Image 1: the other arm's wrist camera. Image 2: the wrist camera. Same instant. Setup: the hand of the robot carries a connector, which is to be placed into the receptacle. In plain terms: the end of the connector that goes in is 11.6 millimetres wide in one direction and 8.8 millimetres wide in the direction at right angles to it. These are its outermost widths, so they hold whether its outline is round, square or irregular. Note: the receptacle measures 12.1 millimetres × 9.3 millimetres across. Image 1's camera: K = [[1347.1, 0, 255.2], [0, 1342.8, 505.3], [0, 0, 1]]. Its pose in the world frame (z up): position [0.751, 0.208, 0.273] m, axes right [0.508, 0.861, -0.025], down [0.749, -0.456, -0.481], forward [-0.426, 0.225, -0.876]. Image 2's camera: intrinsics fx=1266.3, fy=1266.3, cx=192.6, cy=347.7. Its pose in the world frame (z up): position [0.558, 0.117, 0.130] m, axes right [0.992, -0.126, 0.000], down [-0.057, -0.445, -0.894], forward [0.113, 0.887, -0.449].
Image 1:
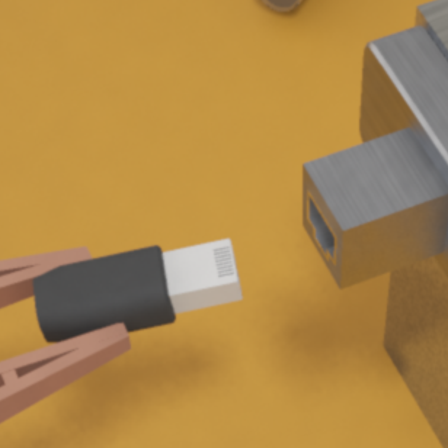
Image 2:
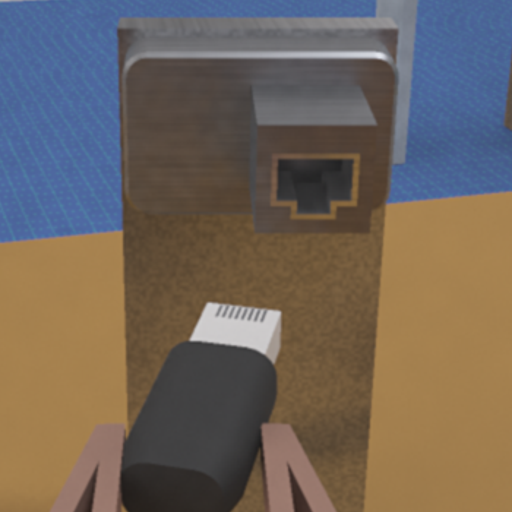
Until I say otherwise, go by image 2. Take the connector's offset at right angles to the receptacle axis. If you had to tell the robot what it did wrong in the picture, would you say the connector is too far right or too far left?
I'd say it's too far left.
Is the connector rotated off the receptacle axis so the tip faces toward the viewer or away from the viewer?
toward
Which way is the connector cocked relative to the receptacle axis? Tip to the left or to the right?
right
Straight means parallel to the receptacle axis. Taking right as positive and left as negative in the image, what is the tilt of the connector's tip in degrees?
15°
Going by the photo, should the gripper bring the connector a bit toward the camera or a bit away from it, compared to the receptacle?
A bit toward the camera, 16.2 mm.
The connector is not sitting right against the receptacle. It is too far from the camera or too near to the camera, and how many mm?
Too far from the camera, by 16.2 mm.
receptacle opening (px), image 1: [321, 227]
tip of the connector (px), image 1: [236, 269]
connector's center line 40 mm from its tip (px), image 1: [54, 307]
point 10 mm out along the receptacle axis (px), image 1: [275, 243]
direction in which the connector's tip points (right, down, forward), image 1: [0.98, -0.20, -0.05]
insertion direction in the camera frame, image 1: [0.92, -0.36, 0.17]
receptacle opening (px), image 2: [314, 180]
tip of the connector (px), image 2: [244, 324]
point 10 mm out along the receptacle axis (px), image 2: [320, 201]
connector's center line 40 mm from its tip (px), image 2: [178, 483]
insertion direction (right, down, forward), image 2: [0.00, -0.45, 0.89]
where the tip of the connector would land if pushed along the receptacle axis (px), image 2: [241, 286]
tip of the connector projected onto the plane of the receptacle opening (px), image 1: [298, 247]
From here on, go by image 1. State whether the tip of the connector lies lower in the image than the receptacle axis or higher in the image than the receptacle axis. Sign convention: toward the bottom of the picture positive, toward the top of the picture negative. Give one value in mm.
2.1
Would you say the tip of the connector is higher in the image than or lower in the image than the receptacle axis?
lower
